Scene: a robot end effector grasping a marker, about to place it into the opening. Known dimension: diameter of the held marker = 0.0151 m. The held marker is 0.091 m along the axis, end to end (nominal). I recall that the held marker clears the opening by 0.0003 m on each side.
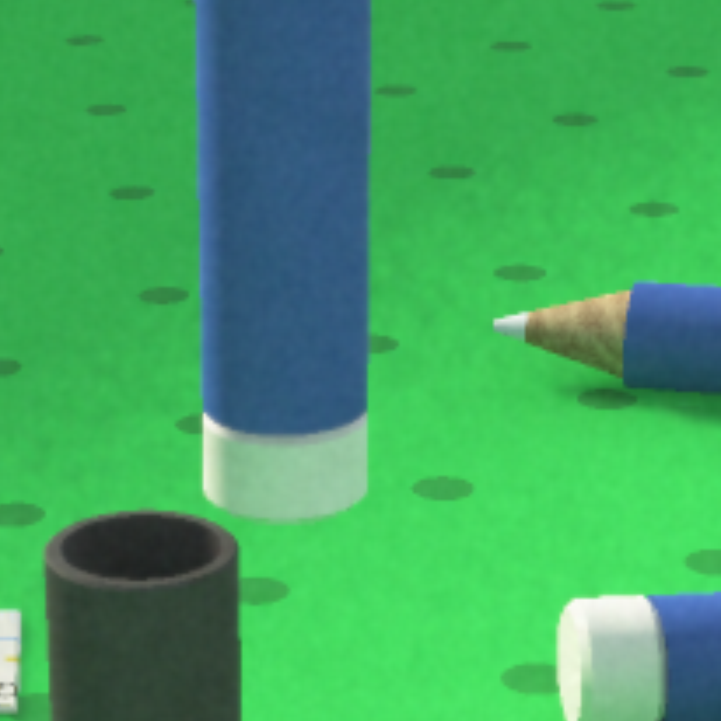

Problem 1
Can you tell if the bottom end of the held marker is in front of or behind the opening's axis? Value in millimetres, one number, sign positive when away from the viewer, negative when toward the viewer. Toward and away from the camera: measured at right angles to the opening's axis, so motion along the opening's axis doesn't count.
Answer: -5.9

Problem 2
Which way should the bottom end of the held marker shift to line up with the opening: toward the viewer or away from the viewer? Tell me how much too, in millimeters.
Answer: 5.9 mm away
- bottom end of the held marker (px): [285, 497]
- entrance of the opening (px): [141, 546]
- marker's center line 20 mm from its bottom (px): [284, 292]
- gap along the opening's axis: 7.5 mm
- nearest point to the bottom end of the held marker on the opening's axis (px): [139, 475]
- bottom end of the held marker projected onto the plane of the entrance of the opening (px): [285, 569]
